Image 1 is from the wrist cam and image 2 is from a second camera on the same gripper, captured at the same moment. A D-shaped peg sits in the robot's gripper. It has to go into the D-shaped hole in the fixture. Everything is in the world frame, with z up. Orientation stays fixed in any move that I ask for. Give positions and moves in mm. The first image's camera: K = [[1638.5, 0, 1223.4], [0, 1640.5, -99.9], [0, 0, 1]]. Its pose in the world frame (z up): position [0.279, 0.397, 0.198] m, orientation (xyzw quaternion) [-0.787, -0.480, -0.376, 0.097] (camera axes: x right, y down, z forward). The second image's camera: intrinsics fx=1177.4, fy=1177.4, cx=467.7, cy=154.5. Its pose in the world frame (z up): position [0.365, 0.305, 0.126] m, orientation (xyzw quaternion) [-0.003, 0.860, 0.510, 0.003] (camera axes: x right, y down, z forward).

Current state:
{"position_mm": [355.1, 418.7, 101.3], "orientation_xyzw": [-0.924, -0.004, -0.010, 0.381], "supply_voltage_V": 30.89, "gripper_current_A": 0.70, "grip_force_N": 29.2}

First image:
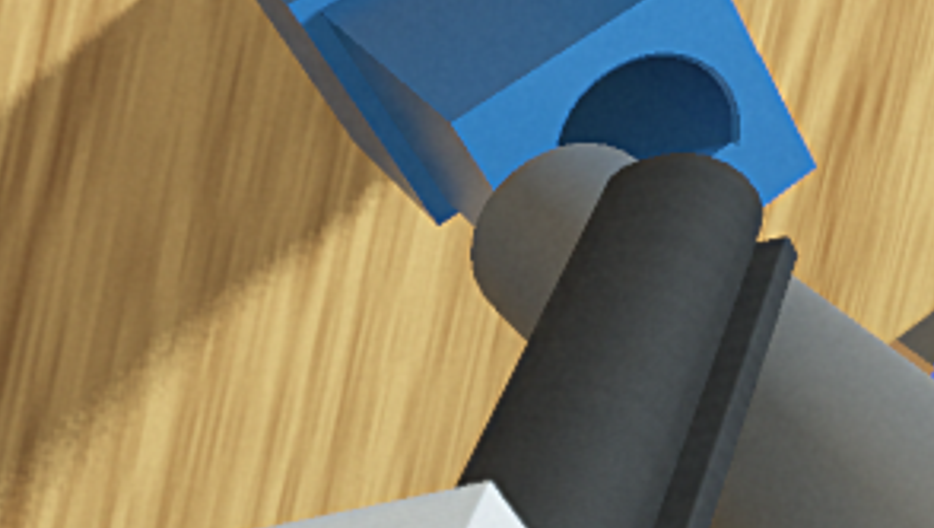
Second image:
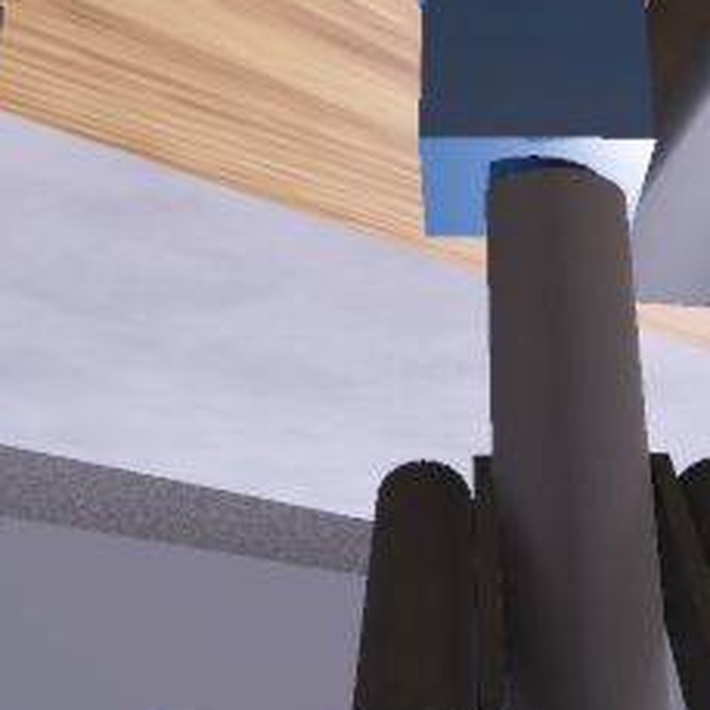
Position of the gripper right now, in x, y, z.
[355.1, 418.7, 101.3]
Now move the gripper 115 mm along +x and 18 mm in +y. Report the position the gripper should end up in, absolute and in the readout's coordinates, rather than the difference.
[470.1, 436.7, 101.3]
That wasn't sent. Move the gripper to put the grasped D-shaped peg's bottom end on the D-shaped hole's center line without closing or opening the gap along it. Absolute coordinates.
[356.6, 429.2, 101.3]
